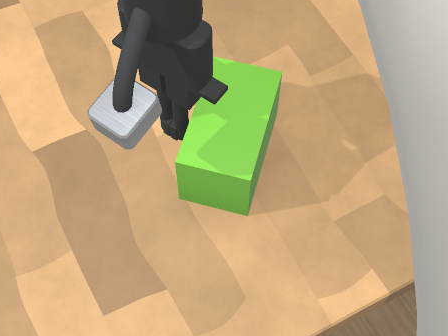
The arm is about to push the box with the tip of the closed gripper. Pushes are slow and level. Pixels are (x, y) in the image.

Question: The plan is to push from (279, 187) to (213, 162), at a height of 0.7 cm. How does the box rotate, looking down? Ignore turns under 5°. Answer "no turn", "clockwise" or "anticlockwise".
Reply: clockwise
